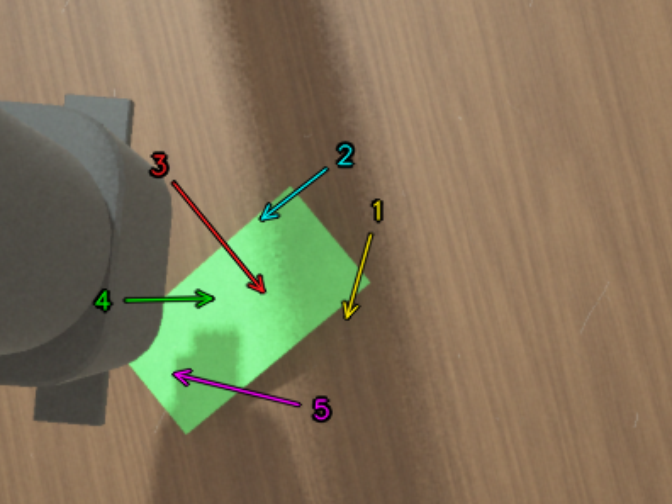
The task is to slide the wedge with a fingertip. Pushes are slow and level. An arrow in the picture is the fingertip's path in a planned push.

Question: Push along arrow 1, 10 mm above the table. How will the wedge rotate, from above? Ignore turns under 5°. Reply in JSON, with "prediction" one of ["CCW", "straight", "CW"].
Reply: {"prediction": "CW"}
